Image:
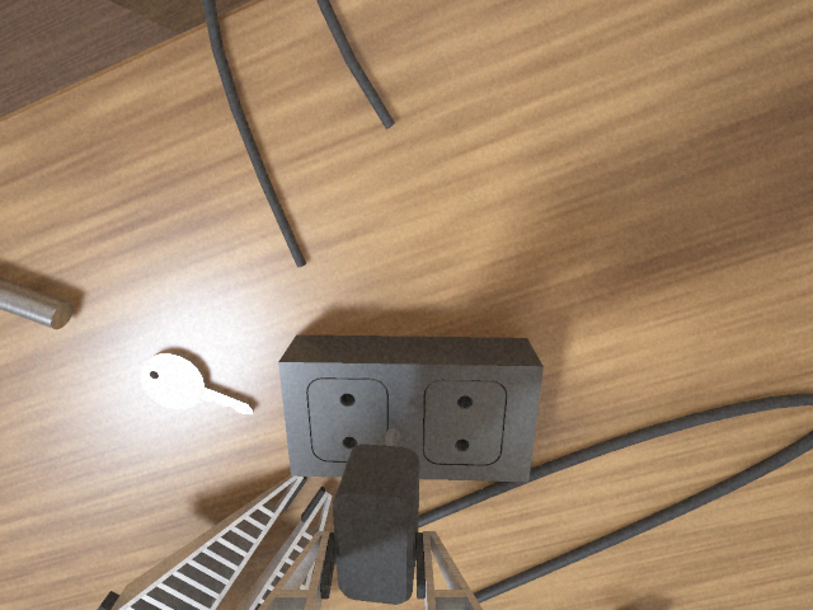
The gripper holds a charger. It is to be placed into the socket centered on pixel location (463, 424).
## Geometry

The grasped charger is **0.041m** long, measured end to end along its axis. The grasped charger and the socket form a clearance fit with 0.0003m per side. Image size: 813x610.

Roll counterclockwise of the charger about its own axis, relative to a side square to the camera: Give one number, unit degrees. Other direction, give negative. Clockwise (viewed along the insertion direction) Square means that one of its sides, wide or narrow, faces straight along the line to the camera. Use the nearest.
+10

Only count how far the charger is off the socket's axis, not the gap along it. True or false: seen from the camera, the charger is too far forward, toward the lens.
False

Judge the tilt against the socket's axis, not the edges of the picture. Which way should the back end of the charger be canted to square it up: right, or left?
It should be canted right.

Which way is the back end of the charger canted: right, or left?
It's canted left.
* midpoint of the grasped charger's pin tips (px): (393,455)
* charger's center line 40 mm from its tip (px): (373,552)
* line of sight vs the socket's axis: 36°
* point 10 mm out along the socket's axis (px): (466,441)
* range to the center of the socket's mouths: 16.8 cm
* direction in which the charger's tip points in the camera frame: [0.12, -0.34, 0.93]
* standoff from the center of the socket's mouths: 11.0 mm
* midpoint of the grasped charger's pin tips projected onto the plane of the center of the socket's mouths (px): (395,435)
